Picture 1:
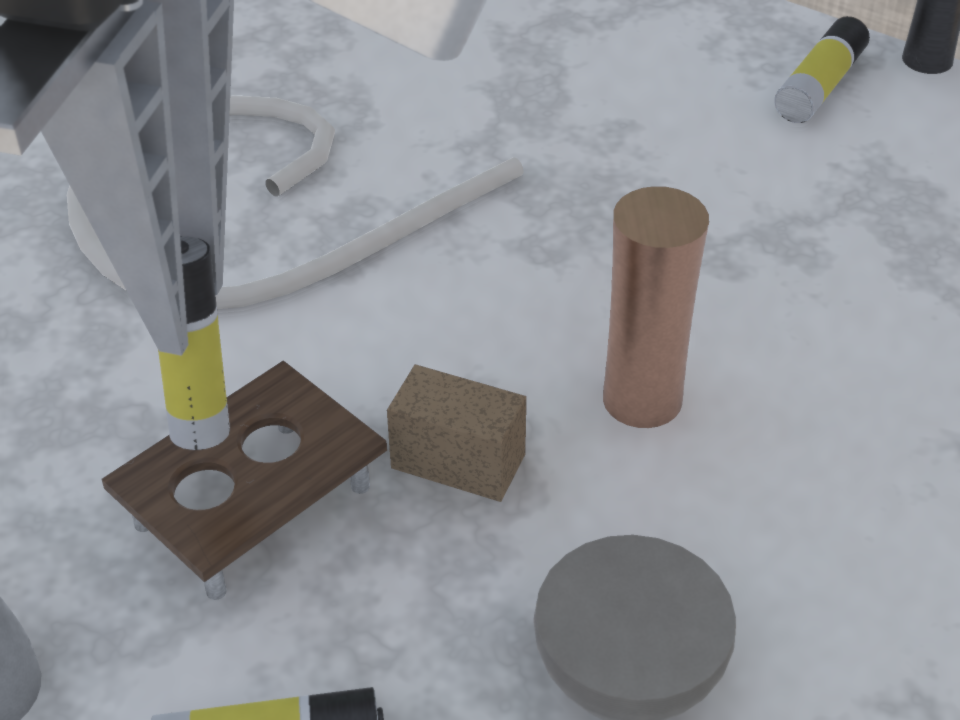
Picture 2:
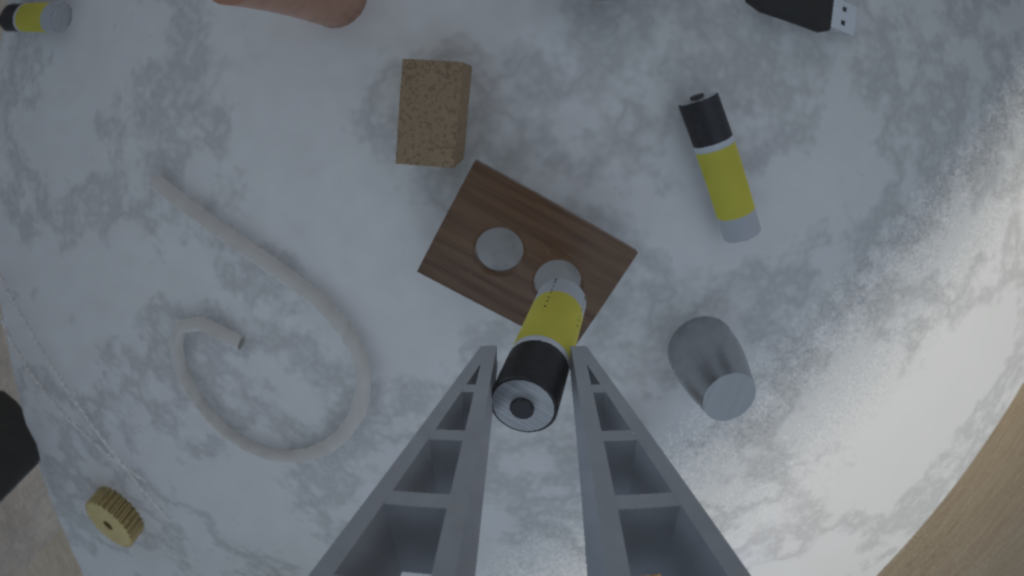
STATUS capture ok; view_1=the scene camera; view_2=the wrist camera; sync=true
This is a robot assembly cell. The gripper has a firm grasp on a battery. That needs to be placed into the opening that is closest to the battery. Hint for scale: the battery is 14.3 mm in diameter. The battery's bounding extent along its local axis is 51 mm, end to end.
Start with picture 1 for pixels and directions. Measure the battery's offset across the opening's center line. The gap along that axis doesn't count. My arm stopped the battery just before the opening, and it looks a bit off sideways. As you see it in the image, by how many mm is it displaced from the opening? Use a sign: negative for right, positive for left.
-1.7 mm
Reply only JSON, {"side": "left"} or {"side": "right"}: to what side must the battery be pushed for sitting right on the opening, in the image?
{"side": "left"}
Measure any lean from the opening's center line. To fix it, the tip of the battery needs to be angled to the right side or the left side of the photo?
It needs to be angled to the right side.
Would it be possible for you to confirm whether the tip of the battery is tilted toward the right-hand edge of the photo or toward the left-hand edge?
It is tilted toward the left-hand edge.
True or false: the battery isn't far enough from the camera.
True
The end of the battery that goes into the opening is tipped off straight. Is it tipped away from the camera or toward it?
toward
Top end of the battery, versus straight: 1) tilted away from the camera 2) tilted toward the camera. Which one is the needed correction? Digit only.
2
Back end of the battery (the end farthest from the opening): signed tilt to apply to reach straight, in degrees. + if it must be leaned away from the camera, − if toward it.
-11°
